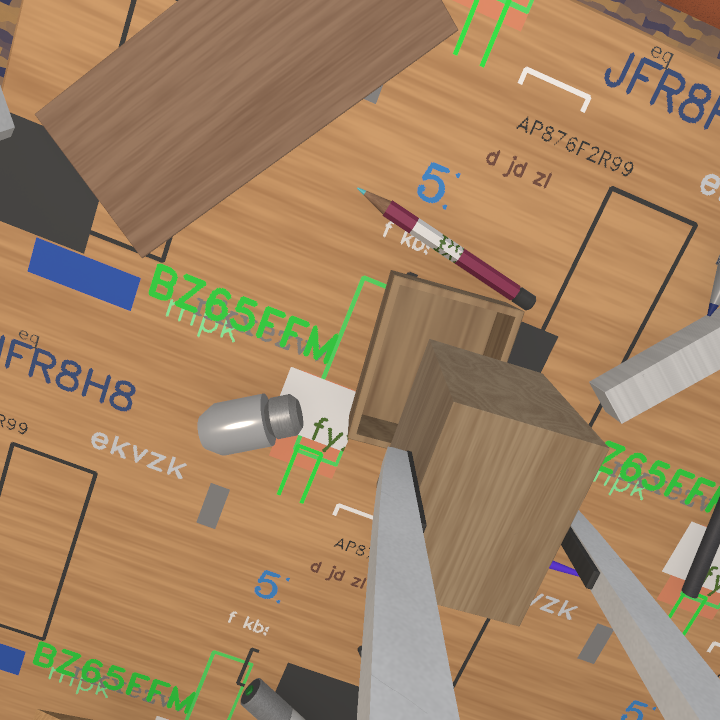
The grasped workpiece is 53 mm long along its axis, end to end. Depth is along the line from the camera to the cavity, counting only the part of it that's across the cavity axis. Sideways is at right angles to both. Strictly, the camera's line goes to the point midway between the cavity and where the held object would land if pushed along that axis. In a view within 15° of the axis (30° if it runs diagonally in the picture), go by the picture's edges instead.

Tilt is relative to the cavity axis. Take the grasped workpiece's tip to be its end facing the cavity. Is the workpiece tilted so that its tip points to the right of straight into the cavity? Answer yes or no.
yes
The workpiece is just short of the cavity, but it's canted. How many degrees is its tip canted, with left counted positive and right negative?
-2.7°
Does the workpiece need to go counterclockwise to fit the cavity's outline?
Yes
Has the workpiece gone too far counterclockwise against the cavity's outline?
No
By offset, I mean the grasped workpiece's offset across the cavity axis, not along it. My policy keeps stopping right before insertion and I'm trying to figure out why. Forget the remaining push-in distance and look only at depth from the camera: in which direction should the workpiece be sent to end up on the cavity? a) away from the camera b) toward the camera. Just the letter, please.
b
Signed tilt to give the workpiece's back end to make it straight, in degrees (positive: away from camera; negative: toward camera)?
-4.2°
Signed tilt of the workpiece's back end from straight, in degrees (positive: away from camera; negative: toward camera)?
+4.2°
